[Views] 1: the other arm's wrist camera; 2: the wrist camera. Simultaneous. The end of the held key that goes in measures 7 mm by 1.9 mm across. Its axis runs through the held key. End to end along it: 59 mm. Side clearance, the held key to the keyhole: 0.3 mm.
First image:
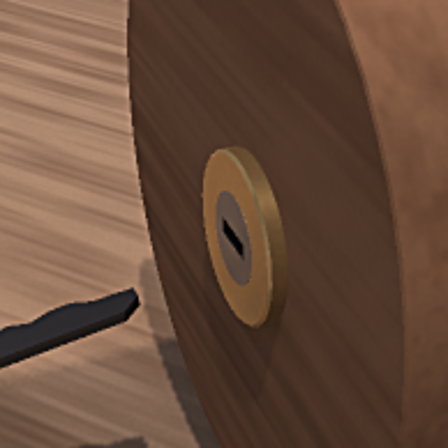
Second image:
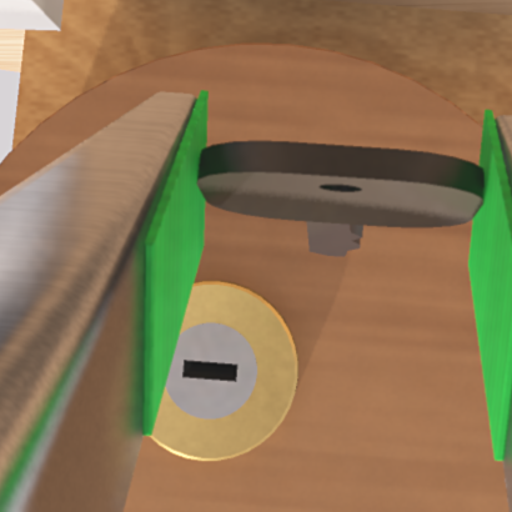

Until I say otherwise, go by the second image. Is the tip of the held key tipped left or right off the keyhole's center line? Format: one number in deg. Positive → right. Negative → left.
0
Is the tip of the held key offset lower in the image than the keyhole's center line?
No
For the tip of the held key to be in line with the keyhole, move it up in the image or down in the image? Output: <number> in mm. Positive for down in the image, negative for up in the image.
17.0
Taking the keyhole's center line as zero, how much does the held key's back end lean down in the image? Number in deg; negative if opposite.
-10
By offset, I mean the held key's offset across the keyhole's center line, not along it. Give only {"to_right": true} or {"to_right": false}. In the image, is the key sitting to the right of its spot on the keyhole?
{"to_right": true}
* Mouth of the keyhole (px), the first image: (233, 238)
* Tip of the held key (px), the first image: (137, 296)
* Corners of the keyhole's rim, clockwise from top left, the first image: (223, 216), (244, 245), (243, 260), (222, 231)
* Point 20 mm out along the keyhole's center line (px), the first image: (89, 267)
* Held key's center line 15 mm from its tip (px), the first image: (41, 332)
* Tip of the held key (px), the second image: (336, 249)
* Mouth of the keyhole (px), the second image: (210, 370)
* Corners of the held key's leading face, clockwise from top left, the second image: (328, 241), (344, 242), (343, 256), (327, 255)
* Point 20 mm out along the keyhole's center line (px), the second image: (194, 394)
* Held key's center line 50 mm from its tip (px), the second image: (340, 180)
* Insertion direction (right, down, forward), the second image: [0.00, 0.12, 0.99]
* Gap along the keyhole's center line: 8.7 mm
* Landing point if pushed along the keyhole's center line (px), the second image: (336, 246)
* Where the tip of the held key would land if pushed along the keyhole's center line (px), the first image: (192, 284)
